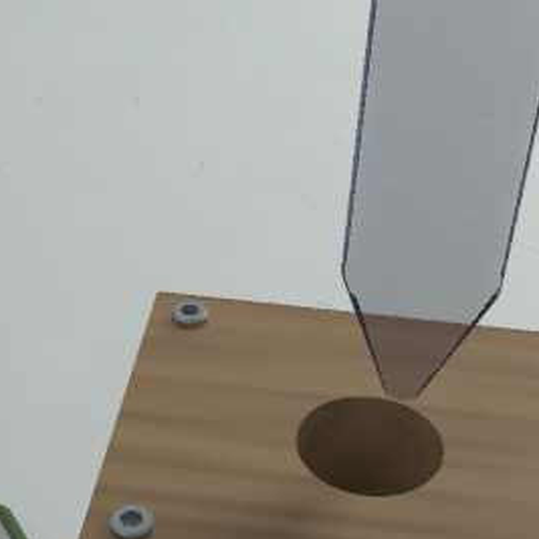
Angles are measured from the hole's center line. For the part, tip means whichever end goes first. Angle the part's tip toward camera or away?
away
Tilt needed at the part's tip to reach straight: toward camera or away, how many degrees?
Away, 2°
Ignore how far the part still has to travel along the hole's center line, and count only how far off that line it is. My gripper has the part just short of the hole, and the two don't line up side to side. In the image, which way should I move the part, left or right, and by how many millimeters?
Left, 2.7 mm
